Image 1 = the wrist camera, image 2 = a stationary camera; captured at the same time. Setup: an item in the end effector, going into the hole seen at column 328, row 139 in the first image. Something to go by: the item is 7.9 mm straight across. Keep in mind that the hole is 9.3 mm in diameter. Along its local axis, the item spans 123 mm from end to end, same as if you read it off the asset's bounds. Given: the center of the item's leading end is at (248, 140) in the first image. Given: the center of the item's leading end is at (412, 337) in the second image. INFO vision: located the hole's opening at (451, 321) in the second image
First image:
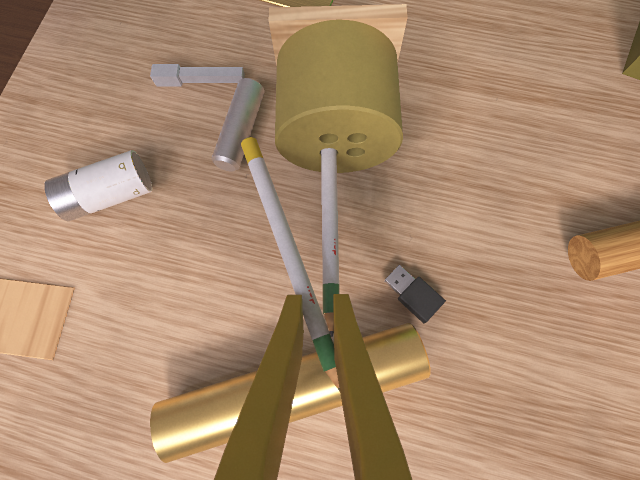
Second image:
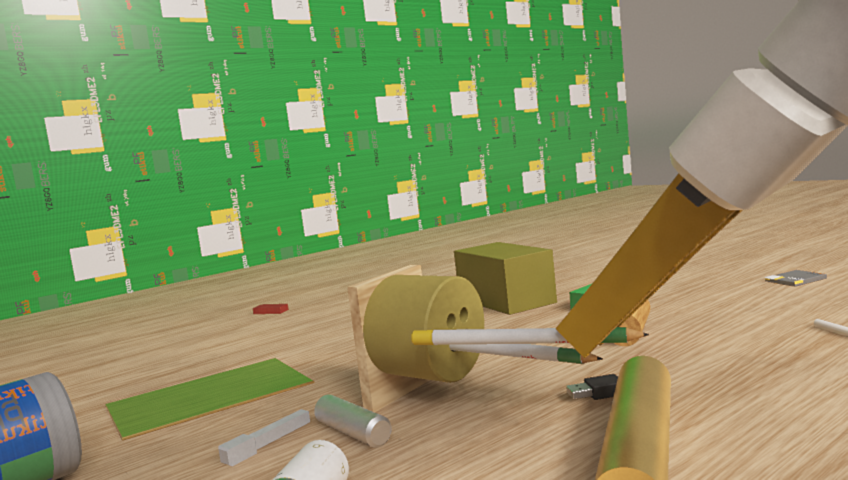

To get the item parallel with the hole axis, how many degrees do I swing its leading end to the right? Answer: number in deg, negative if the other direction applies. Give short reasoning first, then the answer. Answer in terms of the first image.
Leading end at (248, 140)
50 mm back along its center line: (282, 232)
If it were straight, that would be at (243, 239)
The difference has a component of 38.7 px to the right
At about 2.24 px/mm, that's 38.7 / 2.24 = 17.3 mm
Its back end leans asin(17.3 / 50) = 20° that way, so its leading end points to the left
So: 20
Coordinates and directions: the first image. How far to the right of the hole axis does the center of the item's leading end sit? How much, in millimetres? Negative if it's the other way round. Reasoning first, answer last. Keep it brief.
Leading end at (248, 140), hole at (328, 139)
Gap along the axis ≈ 1.2 mm
Pushed straight in, it lands at (248, 138)
Its miss has a component of 80.5 px to the left
Scale that way ≈ 2.06 px/mm
Offset = 80.5 / 2.06 = 39.1 mm
So: -39.1
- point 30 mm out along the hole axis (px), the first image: (329, 196)
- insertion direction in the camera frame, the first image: [-0.01, -0.95, 0.30]
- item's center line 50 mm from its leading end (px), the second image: (502, 336)
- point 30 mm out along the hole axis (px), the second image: (494, 324)
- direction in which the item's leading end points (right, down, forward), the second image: [-0.95, 0.05, 0.29]
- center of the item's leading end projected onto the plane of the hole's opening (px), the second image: (411, 337)
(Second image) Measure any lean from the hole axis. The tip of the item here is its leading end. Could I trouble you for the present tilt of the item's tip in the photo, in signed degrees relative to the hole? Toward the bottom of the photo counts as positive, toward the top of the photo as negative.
+6°
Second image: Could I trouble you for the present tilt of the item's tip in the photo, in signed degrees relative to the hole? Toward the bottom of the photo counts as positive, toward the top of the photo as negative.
+6°
